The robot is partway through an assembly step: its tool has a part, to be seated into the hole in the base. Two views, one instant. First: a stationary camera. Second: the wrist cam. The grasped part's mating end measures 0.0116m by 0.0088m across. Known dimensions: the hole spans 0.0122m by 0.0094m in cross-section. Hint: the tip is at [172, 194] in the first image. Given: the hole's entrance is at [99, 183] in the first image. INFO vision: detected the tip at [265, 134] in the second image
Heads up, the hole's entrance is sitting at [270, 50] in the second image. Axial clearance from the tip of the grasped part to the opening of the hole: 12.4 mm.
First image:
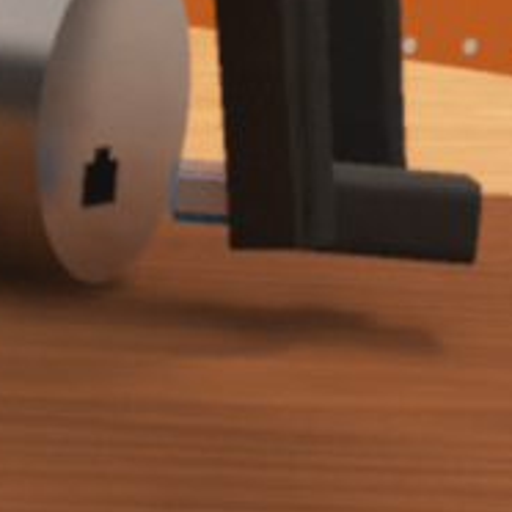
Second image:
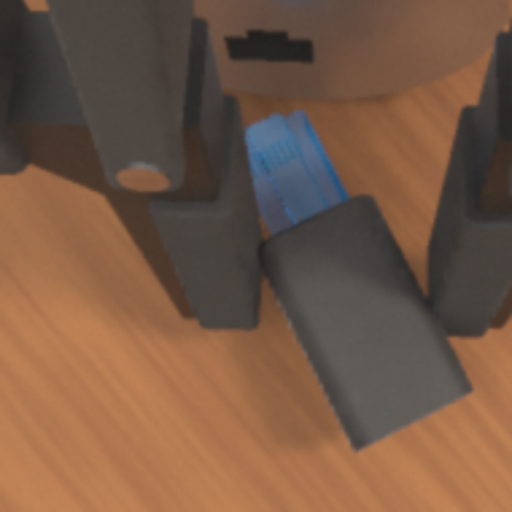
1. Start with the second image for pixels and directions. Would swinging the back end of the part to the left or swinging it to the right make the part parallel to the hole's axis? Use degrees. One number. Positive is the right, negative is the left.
-28

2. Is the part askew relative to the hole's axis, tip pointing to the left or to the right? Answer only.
Left
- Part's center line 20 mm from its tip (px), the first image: [303, 205]
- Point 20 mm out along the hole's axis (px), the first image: [217, 200]
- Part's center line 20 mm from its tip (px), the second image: [330, 259]
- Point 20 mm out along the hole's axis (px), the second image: [263, 186]
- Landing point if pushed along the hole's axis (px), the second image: [269, 50]
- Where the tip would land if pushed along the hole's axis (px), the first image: [99, 184]

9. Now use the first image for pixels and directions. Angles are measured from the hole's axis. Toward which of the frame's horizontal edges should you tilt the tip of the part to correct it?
Toward the top edge
